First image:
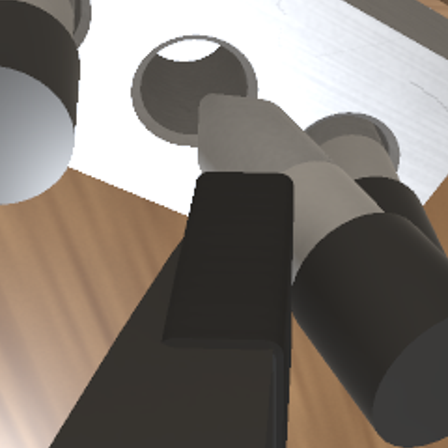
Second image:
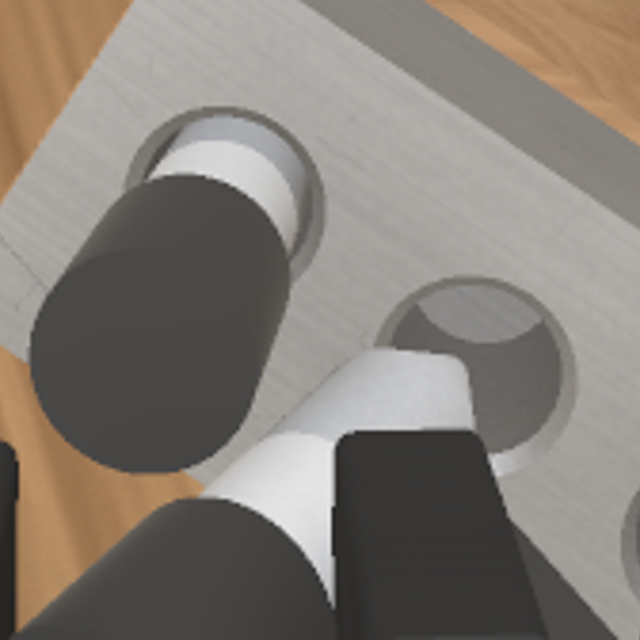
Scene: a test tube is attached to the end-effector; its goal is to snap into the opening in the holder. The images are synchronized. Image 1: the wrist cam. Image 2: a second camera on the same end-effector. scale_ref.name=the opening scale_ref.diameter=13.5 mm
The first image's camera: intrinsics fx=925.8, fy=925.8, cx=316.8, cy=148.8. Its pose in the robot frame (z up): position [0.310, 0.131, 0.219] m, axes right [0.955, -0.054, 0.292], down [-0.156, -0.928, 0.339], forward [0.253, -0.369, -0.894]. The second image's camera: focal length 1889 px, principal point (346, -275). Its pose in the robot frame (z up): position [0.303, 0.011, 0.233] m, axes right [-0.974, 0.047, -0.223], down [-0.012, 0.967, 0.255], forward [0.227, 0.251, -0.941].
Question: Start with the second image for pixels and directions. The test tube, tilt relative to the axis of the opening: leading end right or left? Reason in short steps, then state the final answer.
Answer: Leading end at (449, 374)
30 mm back along its center line: (278, 560)
If it were straight, that would be at (423, 584)
The difference has a component of 147.8 px left
At about 16.64 px/mm, that's 147.8 / 16.64 = 8.9 mm
Its tail end leans asin(8.9 / 30) = 17° that way, so its leading end points right
Final answer: right

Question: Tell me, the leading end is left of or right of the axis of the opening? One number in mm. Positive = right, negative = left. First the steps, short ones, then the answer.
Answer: Leading end at (449, 374), opening at (473, 377)
Gap along the axis ≈ 1.7 mm
Pushed straight in, it lands at (450, 365)
Its miss has a component of 23.7 px left
Scale that way ≈ 13.19 px/mm
Offset = 23.7 / 13.19 = 1.8 mm
Final answer: -1.8
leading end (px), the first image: (210, 104)
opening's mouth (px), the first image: (195, 92)
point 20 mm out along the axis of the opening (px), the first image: (207, 179)
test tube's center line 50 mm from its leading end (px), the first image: (434, 364)
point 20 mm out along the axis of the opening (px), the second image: (460, 504)
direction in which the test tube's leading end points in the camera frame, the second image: [0.40, -0.06, 0.92]
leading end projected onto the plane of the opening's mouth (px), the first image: (209, 97)
